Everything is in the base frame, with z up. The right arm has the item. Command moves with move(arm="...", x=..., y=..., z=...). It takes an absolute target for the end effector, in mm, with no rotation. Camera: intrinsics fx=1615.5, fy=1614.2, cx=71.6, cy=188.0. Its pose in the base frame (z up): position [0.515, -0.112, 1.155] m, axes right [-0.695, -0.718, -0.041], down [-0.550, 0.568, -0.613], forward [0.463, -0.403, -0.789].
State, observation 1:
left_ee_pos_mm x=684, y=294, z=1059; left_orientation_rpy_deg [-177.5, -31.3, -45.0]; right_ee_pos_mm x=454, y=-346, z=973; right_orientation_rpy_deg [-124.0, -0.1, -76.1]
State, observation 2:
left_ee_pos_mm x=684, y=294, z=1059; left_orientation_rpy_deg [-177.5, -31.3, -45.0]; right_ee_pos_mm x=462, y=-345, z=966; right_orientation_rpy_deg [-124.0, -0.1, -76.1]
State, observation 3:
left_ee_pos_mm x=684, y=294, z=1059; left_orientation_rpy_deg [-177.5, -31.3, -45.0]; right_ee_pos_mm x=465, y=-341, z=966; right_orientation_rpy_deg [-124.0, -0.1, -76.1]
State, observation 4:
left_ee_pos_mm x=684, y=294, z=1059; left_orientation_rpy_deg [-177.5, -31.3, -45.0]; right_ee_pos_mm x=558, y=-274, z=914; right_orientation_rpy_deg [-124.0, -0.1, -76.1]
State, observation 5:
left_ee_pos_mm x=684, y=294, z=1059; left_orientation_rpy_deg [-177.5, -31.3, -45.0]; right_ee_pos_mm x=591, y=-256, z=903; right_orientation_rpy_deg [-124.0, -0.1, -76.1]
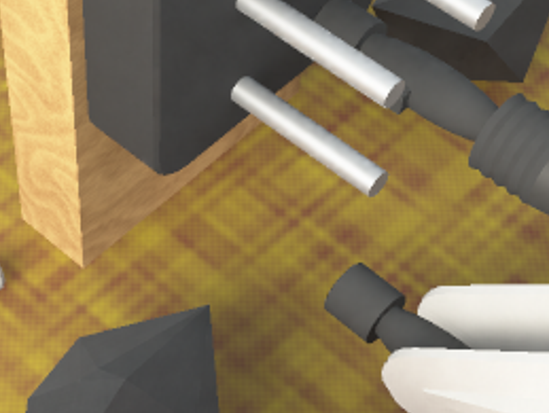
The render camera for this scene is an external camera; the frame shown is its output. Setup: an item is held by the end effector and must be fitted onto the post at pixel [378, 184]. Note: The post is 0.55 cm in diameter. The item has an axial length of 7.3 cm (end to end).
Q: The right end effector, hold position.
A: move(arm="right", x=591, y=-256, z=903)
